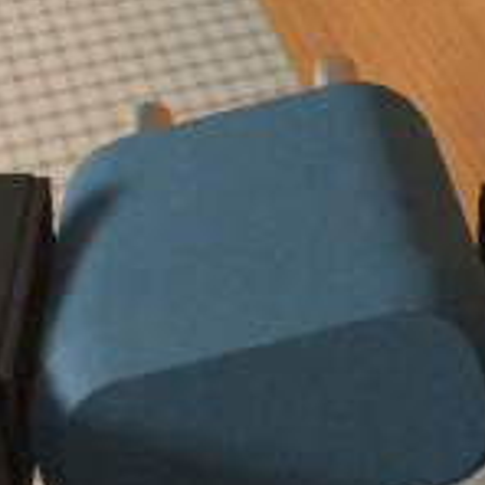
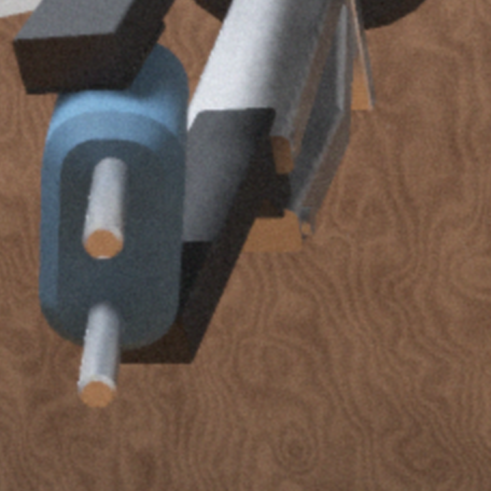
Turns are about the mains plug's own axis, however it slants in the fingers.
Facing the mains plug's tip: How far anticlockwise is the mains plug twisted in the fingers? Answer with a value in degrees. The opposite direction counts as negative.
-14.1

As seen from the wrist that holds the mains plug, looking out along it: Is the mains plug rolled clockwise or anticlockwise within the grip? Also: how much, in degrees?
Anticlockwise, 14.1°

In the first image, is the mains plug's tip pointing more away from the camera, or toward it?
Away
